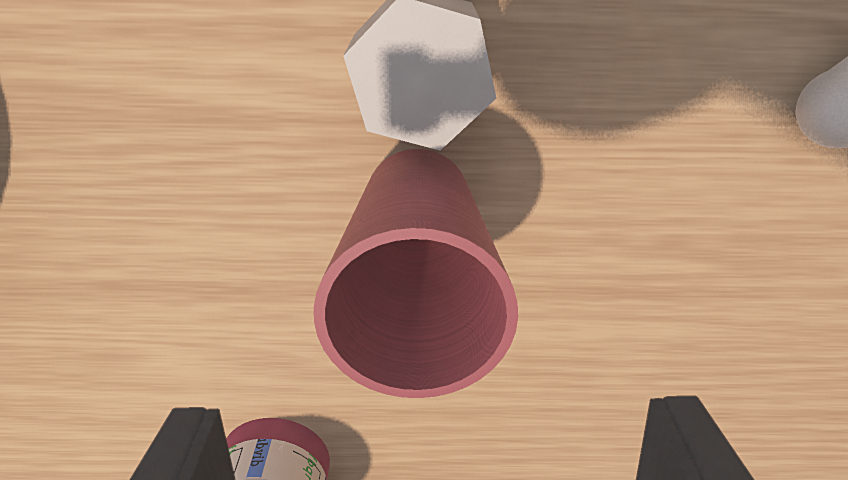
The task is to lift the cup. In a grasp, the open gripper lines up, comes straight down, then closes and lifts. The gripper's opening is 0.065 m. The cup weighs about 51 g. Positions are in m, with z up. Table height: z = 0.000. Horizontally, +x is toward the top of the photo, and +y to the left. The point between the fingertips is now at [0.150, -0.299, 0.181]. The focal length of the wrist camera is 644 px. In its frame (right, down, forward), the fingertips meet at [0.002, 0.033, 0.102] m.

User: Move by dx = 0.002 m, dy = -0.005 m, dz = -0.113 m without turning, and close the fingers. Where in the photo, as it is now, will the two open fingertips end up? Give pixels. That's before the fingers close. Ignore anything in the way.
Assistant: [339, 174] and [547, 169]

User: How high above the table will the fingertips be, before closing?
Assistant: 0.068 m

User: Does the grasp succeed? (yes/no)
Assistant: no
